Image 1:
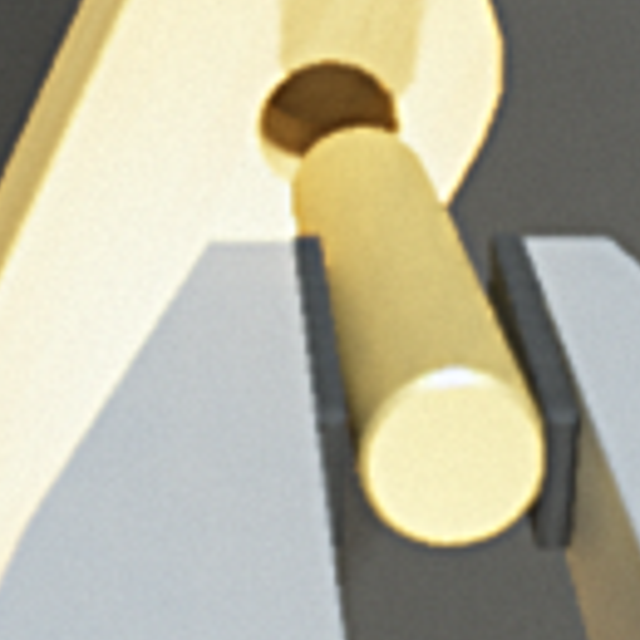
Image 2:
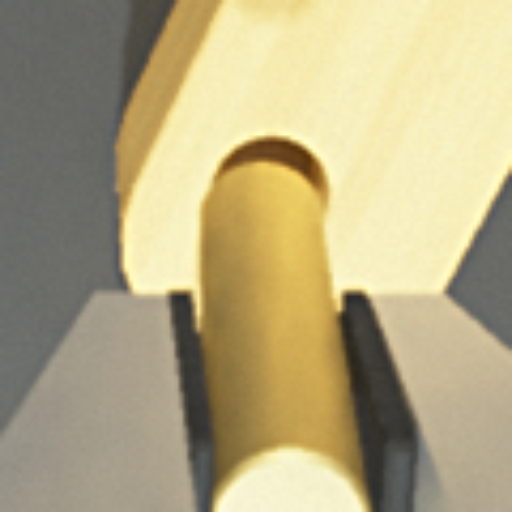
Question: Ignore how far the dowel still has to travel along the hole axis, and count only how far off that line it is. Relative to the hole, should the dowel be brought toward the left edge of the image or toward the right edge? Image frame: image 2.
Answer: It should be brought toward the right edge.
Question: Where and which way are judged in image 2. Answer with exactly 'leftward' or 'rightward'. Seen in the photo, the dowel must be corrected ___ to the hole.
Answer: rightward
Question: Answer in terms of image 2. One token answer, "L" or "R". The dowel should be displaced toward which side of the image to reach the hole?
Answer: R
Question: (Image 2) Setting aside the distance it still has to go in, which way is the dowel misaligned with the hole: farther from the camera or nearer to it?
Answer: Nearer
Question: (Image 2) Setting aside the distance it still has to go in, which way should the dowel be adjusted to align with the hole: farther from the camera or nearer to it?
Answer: Farther
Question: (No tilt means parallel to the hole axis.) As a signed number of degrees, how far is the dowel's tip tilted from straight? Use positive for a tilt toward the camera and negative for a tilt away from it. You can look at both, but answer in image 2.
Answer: +5.7°
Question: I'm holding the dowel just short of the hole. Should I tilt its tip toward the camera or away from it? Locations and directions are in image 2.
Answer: Away from the camera.
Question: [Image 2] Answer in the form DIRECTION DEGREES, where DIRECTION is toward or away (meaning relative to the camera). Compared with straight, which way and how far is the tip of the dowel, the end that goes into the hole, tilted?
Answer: toward 5.7
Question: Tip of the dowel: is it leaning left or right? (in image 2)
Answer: Right.
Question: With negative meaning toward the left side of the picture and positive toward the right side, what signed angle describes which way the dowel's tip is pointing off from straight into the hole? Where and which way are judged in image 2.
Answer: +4.3°
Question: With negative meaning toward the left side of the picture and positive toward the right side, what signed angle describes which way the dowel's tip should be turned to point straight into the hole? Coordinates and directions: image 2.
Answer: -4.3°
